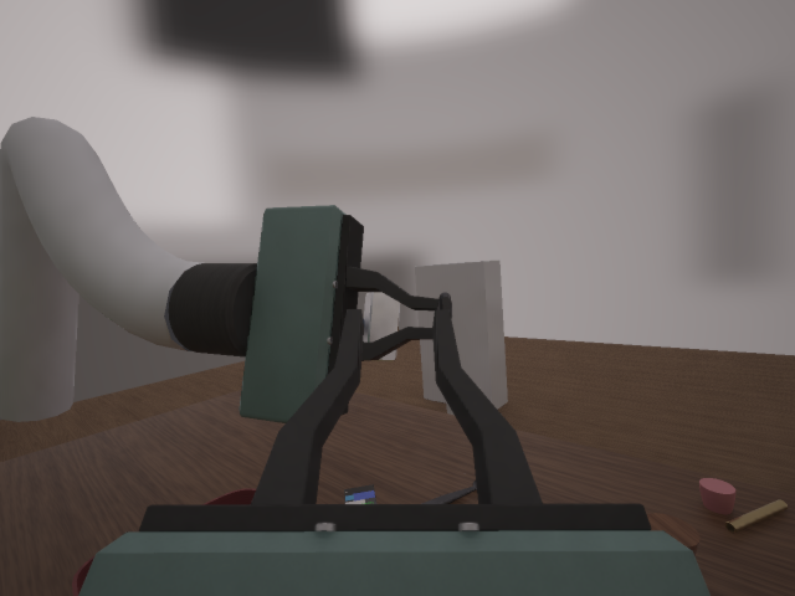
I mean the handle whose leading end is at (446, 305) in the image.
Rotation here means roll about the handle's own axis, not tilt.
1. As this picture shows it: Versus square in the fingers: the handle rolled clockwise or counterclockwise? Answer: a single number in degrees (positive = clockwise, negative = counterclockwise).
-8
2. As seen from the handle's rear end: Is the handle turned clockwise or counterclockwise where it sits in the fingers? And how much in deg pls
Clockwise, 8°
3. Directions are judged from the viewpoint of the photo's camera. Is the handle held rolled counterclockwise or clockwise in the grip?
Counterclockwise
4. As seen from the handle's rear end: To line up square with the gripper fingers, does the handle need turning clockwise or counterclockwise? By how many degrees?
Counterclockwise, 8°
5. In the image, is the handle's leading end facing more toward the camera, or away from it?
Toward
